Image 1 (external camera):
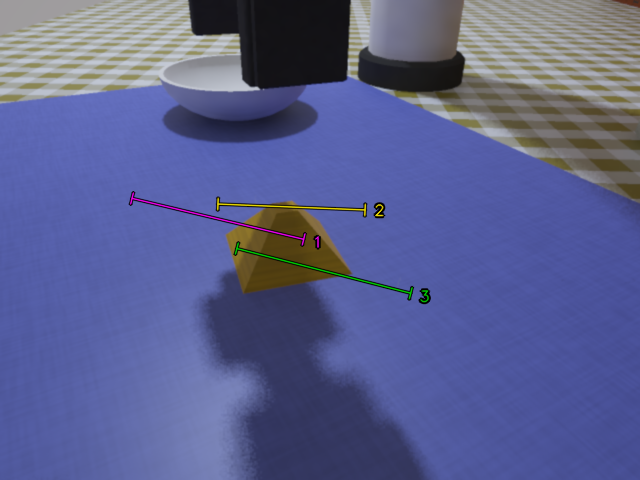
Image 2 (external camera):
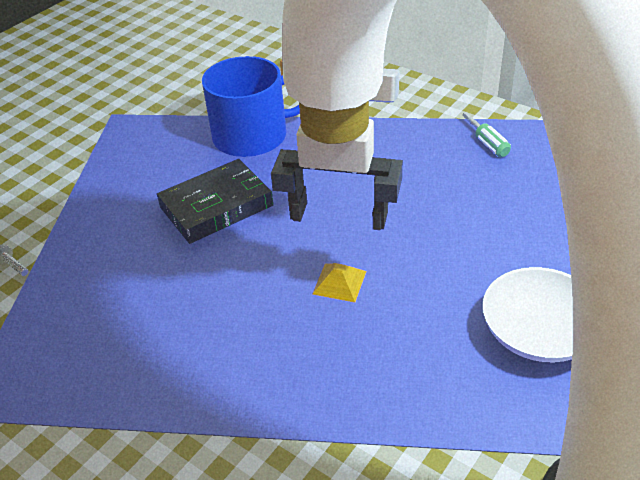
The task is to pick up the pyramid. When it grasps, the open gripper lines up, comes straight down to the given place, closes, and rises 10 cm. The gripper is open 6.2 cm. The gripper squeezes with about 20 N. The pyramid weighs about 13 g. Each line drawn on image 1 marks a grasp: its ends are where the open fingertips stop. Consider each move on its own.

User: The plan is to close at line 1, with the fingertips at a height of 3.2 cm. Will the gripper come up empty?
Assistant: Yes

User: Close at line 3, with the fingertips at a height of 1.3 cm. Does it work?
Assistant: No
